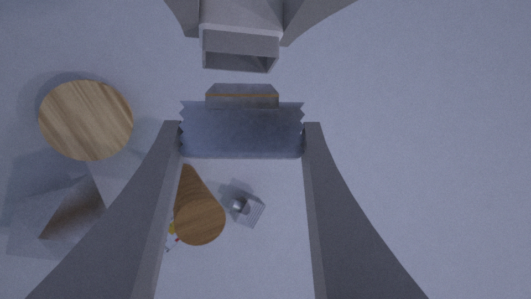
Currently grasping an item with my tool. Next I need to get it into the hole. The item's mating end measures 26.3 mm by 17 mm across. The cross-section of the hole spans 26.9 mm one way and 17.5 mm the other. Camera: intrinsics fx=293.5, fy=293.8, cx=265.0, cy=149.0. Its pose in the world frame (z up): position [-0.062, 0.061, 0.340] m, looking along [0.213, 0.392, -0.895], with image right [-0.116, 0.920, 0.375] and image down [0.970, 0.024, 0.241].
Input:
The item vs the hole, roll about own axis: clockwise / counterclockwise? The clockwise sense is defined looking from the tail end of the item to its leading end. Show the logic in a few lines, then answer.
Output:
Across its leading end, its midline runs from (217, 88) to (270, 89)
Matched to the hole, that would run from (217, 86) to (269, 90)
So it's rolled about 11° counterclockwise
=> Counterclockwise

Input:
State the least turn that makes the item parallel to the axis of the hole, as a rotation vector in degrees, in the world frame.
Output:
[0, 0, 0]

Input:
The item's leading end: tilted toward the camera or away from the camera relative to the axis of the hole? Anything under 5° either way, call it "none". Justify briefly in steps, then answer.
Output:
If it were straight, the item would be seen about 73° from end-on
It's seen about 73° from end-on
Its tail end leans 73 - 73 = 0°
=> none

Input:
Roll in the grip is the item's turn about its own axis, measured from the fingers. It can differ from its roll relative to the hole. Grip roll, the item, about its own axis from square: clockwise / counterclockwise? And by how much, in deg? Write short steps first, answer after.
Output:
Across its leading end, its midline runs from (217, 88) to (270, 89)
Square in the fingers, that would run from (217, 88) to (270, 89)
So it's rolled about 0°
=> 0°

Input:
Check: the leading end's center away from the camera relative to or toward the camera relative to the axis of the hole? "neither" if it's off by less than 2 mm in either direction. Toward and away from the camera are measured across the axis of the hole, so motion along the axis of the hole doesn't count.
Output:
Toward

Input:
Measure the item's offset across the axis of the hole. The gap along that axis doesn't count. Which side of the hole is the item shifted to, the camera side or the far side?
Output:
The camera side, 4.1 mm.

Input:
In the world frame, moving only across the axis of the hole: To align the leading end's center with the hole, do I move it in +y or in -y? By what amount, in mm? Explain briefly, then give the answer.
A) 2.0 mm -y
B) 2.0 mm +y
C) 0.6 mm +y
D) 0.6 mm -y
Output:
Move right ≈ -2.0 mm, along [-0.08, 0.95, 0.30]
Move away from the camera ≈ 4.1 mm, along [0.30, 0.31, -0.90]
y: -2.0 × 0.95 + 4.1 × 0.31 = -0.6 mm
=> D

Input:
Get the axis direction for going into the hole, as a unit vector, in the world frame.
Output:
[-0.95, 0.02, -0.31]

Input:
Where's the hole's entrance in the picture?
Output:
(239, 63)

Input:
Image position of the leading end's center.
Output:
(243, 88)

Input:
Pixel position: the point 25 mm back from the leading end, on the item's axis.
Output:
(242, 152)

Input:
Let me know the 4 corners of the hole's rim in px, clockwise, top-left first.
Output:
(205, 51), (276, 57), (266, 72), (205, 67)

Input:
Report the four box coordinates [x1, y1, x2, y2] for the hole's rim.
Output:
[205, 51, 276, 72]

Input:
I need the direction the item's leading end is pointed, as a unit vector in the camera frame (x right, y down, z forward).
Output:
[0.01, -1.00, 0.09]

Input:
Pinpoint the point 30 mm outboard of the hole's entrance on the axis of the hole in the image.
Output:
(237, 136)

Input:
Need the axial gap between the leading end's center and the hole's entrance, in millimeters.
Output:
11.8 mm

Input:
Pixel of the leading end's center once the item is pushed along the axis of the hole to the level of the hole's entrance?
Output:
(244, 59)

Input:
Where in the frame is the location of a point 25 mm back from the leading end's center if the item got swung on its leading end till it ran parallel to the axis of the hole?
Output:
(242, 152)
